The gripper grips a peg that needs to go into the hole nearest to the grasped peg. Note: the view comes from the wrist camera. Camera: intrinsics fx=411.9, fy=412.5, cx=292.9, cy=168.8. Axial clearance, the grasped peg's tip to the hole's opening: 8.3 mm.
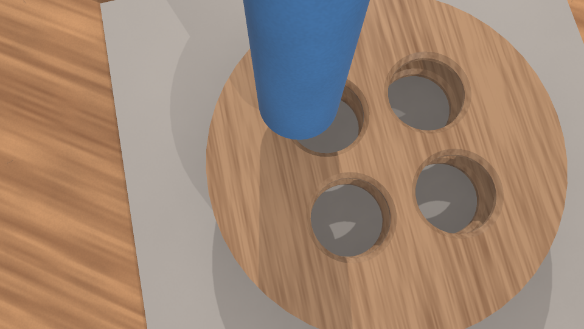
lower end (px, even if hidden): (298, 104)
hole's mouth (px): (325, 114)
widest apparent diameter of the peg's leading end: 66 px
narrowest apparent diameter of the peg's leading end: 61 px
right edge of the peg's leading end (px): (331, 106)
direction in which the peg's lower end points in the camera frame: [-0.02, 0.28, 0.96]
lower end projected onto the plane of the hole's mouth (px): (298, 112)
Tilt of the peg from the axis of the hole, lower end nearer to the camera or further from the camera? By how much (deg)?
5.9° nearer
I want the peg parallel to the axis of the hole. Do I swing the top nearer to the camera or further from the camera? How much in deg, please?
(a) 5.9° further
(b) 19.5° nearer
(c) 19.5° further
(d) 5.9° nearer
d
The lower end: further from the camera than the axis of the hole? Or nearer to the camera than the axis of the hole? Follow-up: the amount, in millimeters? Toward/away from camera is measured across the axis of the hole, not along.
0.4 mm further
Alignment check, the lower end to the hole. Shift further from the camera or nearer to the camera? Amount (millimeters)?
0.4 mm nearer
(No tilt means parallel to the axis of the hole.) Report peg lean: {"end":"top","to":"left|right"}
{"end":"top","to":"right"}
